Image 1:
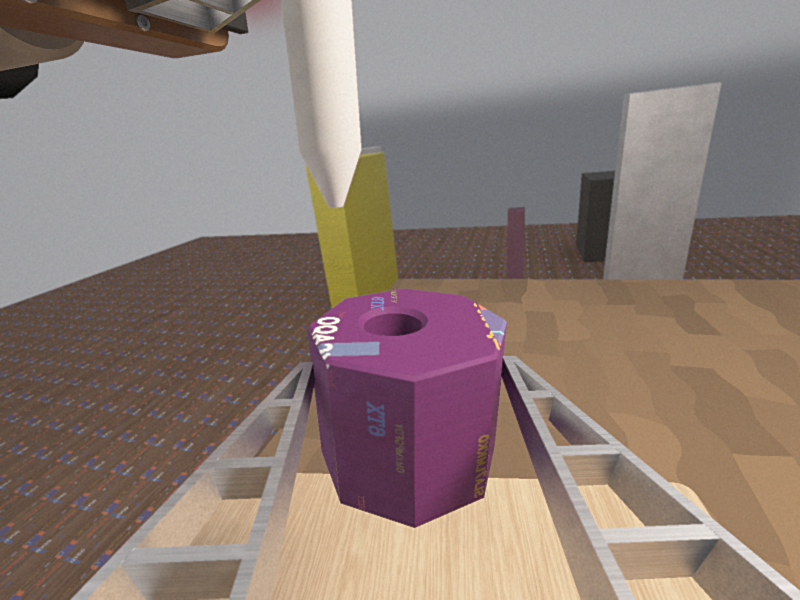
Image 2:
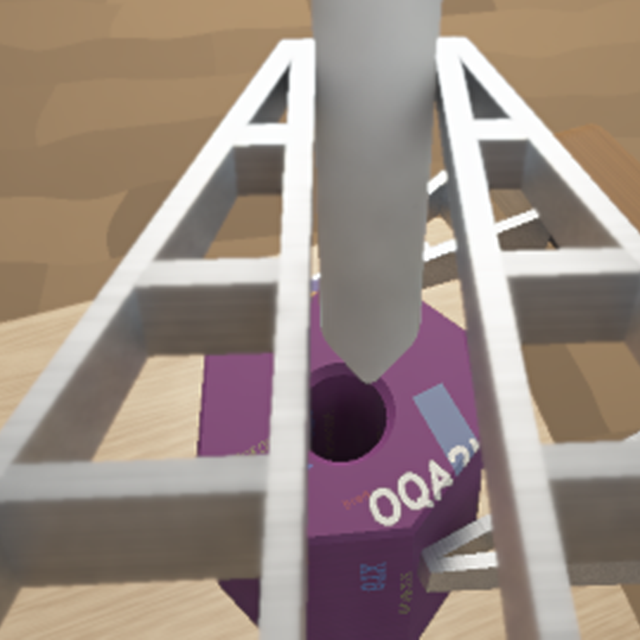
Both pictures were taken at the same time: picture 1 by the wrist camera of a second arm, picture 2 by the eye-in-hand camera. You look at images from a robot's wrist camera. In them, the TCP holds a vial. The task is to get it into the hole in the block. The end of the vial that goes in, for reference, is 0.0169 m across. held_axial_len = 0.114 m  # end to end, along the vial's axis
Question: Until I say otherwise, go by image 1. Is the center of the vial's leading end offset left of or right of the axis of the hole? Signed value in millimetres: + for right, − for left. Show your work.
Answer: Tip at (336, 206), hole at (392, 320)
Gap along the axis ≈ 36.6 mm
Pushed straight in, it lands at (344, 319)
Its miss has a component of 48.2 px left
Scale that way ≈ 3.06 px/mm
Offset = 48.2 / 3.06 = 15.8 mm
=> -15.8

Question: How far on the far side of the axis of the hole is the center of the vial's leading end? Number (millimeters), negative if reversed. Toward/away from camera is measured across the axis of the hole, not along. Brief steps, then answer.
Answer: Image 1: tip at (336, 206), hole at (392, 320)
Image 2: tip at (369, 371), hole at (341, 411)
Let g be the gap along the axis, d the offset away from image 1's camera, and s the offset to the right in image 1
s ≈ -15.8 mm
In image 1 it looks 33.8 mm out along the axis: 0.91 g + 0.42 d + 0.03 s = 33.8
In image 2 it looks 5.0 mm across the axis (right is positive): -0.89 d - 0.46 s = 5.0
Solving: g = 36.5 mm, d = 2.5 mm
=> 2.5

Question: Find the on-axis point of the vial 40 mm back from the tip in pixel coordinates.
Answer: (320, 46)

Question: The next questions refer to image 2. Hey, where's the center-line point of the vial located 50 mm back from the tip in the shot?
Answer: (373, 170)

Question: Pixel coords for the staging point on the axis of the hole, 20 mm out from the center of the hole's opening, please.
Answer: (340, 353)

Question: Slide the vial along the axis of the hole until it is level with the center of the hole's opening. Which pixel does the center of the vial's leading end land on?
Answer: (369, 484)
